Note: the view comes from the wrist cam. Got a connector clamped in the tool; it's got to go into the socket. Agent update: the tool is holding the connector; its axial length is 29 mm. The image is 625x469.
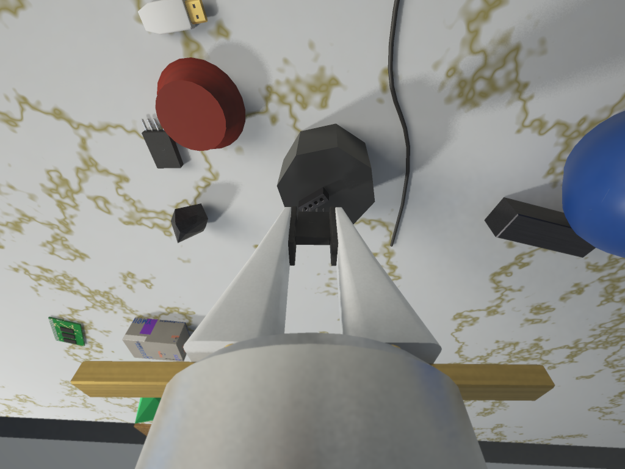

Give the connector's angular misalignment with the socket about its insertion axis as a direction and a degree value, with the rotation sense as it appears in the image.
clockwise 36 deg
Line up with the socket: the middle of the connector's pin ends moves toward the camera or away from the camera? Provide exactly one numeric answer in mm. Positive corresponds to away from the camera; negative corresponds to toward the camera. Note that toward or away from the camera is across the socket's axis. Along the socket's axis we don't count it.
-1
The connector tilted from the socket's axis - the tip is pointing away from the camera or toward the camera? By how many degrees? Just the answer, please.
Away, 8 deg
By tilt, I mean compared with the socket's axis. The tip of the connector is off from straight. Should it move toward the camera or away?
toward
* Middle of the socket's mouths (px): (313, 204)
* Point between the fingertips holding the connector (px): (313, 217)
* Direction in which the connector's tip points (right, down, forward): [0.02, -0.55, 0.84]
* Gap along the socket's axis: 3 mm
